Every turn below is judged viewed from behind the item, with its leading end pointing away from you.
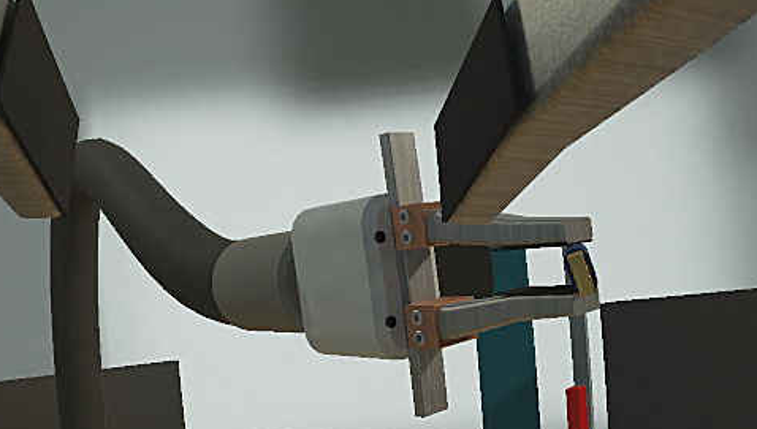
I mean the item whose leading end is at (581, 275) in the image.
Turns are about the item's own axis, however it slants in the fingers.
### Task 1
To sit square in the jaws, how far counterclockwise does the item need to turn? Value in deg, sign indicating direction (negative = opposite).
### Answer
13.9
